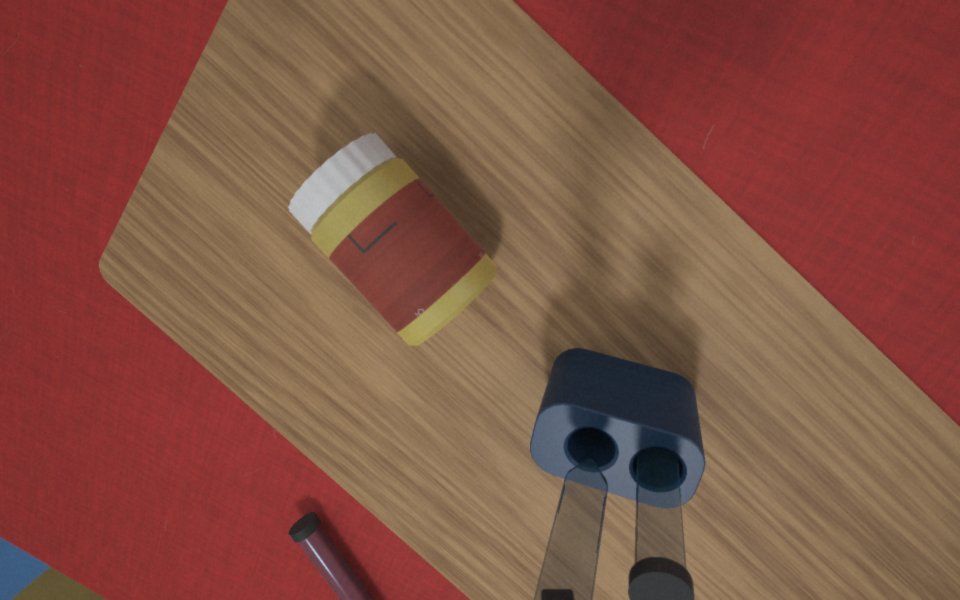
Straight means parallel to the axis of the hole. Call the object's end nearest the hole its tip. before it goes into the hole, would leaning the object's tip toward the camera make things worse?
no

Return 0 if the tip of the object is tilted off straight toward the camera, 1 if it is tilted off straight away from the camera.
1

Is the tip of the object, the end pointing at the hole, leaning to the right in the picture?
Yes

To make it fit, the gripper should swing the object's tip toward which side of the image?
Left

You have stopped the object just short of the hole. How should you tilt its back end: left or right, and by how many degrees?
Right, 2°
